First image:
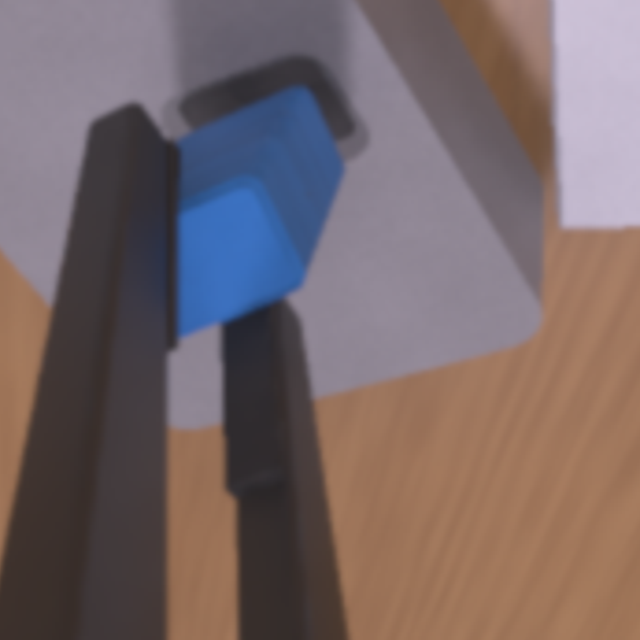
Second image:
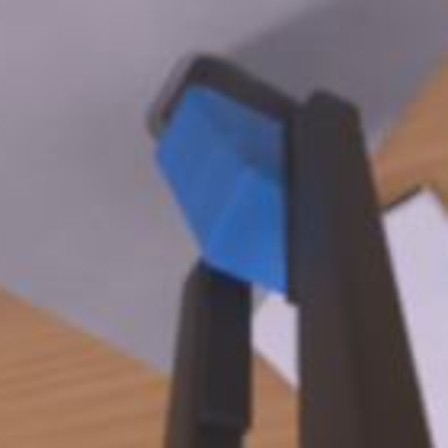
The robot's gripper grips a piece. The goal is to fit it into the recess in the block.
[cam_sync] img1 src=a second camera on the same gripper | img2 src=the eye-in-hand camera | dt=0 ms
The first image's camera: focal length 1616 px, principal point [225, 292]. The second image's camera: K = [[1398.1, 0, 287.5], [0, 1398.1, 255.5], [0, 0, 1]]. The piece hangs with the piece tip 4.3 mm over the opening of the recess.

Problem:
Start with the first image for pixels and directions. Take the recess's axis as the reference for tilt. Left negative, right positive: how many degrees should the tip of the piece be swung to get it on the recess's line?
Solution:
-5°
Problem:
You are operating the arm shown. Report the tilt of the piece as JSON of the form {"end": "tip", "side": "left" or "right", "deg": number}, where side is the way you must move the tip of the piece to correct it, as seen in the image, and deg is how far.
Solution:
{"end": "tip", "side": "left", "deg": 5}
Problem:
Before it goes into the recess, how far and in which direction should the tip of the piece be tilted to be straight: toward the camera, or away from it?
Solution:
26° toward the camera
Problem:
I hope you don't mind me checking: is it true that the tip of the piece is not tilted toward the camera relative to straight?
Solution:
Yes
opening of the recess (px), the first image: [264, 128]
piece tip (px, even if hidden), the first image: [260, 157]
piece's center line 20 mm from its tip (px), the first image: [228, 213]
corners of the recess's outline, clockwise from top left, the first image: [168, 112], [307, 61], [361, 143], [224, 189]
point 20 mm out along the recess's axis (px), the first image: [237, 261]
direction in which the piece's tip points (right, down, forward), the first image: [0.17, -0.34, 0.93]
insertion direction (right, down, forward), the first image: [0.14, -0.72, 0.68]
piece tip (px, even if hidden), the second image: [226, 146]
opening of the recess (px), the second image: [234, 126]
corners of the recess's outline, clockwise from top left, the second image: [196, 55], [317, 125], [270, 193], [153, 127]
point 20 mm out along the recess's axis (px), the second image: [202, 216]
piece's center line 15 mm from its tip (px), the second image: [252, 183]
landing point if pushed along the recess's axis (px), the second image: [233, 128]
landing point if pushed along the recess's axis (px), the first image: [265, 130]
